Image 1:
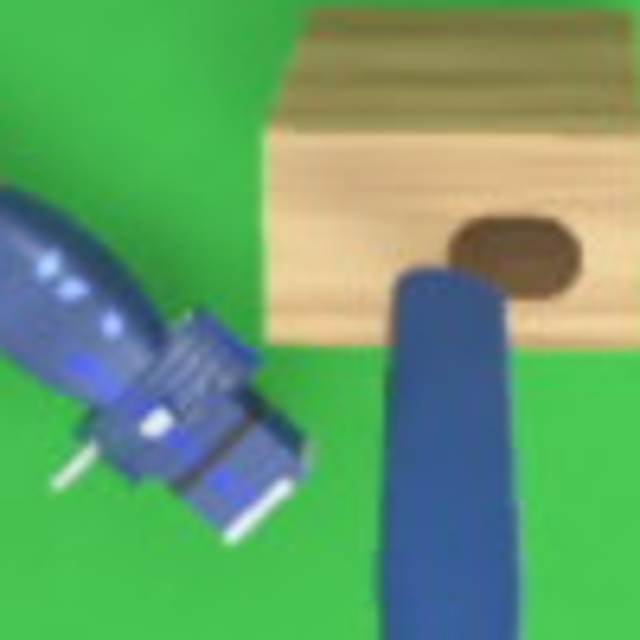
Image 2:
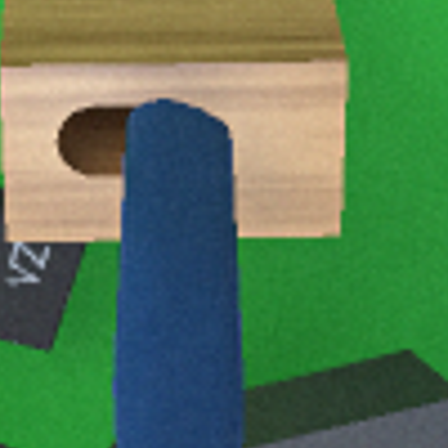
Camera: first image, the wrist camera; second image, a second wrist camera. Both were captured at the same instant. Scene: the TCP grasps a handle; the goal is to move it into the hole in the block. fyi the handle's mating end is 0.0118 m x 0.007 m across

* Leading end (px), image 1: (448, 288)
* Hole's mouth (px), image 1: (514, 258)
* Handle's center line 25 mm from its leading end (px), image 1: (448, 402)
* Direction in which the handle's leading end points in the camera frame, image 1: [0.00, -0.38, 0.93]
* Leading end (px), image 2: (179, 119)
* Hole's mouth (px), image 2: (119, 141)
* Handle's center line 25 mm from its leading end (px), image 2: (179, 226)
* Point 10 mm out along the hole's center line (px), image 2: (120, 187)
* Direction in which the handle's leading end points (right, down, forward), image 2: [0.00, -0.38, 0.93]
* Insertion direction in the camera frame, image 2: [-0.04, -0.43, 0.90]
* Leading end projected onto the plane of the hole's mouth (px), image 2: (178, 116)
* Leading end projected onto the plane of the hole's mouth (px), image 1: (448, 285)

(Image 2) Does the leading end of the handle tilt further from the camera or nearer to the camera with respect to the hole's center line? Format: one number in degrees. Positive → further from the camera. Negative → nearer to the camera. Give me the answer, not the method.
+4

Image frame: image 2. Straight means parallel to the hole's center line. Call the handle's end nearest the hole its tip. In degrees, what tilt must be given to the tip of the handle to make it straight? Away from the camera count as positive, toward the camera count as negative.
-4°

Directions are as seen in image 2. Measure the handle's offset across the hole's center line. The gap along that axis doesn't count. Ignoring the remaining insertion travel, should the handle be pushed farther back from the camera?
Yes.

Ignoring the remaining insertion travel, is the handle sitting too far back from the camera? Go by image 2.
No.

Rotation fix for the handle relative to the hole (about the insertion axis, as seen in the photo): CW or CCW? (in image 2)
CCW

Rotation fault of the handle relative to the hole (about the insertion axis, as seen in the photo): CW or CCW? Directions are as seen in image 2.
CW

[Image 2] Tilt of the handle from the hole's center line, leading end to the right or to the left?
Right

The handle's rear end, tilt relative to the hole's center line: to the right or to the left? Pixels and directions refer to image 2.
Left

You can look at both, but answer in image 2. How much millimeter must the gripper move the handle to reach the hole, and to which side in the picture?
7 mm to the left

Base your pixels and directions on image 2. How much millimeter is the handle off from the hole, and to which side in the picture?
7 mm to the right
